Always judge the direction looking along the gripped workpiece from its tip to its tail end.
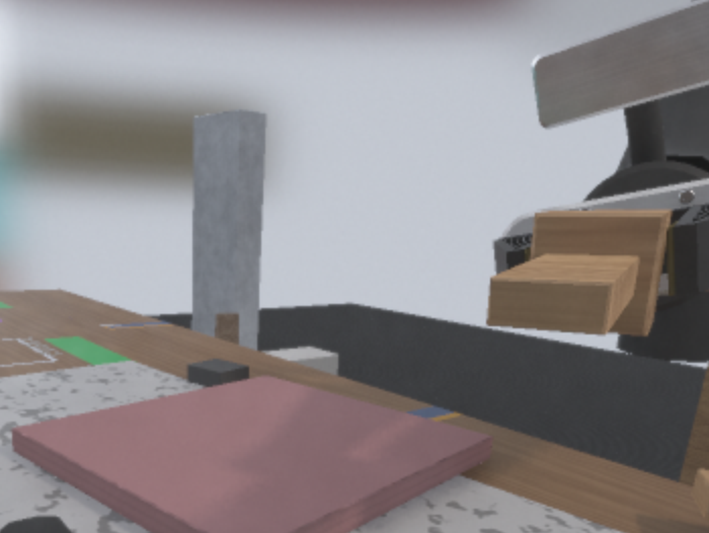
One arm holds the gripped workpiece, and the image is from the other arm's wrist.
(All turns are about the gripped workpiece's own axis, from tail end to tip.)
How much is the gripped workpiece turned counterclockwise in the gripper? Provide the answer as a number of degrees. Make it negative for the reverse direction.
-10
